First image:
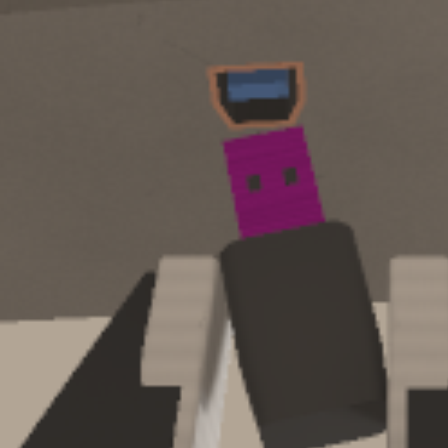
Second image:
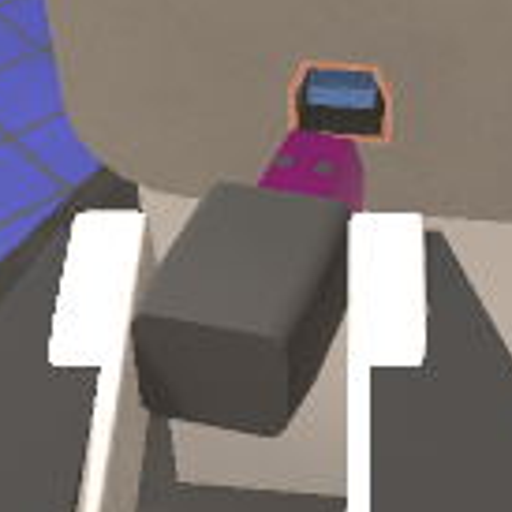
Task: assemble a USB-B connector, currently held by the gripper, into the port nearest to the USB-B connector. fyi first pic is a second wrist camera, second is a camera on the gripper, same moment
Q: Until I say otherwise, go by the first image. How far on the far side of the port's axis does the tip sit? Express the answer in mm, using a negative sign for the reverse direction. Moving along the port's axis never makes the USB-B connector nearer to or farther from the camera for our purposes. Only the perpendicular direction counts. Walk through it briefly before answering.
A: The first image: tip at x=264, y=152, port at x=258, y=96
The second image: tip at x=322, y=167, port at x=340, y=102
Let g be the gap along the axis, d the offset away from the first image's camera, and s the offset to the right in the first image
s ≈ 0.7 mm
In the first image it looks 5.6 mm out along the axis: 0.7 g + 0.72 d = 5.6
In the second image it looks 6.0 mm out along the axis: 0.62 g - 0.78 d + 0.04 s = 6.0
Solving: g = 8.7 mm, d = -0.7 mm
Answer: -0.7

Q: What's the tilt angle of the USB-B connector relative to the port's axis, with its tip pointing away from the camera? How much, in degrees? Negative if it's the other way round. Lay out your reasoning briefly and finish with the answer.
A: If it were straight, the USB-B connector would be seen about 47° from end-on
It's seen about 56° from end-on
Its tail end leans 56 - 47 = 9° away from the camera, so its tip points towards the camera
Answer: -9

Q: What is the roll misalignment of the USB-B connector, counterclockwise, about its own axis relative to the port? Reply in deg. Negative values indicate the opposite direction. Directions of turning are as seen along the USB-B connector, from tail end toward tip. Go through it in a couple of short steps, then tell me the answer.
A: Across its tip, its midline runs from x=225, y=159 to x=303, y=144
Matched to the port, that would run from x=225, y=159 to x=303, y=145
So it's rolled about 1° counterclockwise
Answer: 1

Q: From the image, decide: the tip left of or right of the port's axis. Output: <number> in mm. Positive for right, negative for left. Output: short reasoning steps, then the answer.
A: Tip at x=264, y=152, port at x=258, y=96
Gap along the axis ≈ 8.8 mm
Pushed straight in, it lands at x=264, y=91
Its miss has a component of 6.4 px right
Scale that way ≈ 9.38 px/mm
Offset = 6.4 / 9.38 = 0.7 mm
Answer: 0.7

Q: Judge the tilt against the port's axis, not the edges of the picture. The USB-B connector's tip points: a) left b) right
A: a

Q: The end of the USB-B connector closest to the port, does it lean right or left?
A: It leans left.
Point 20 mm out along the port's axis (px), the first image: x=258, y=245
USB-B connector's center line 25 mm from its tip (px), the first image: x=315, y=380
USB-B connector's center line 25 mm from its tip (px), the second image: x=230, y=336
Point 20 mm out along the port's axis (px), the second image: x=315, y=249
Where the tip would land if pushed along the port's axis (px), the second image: x=332, y=107
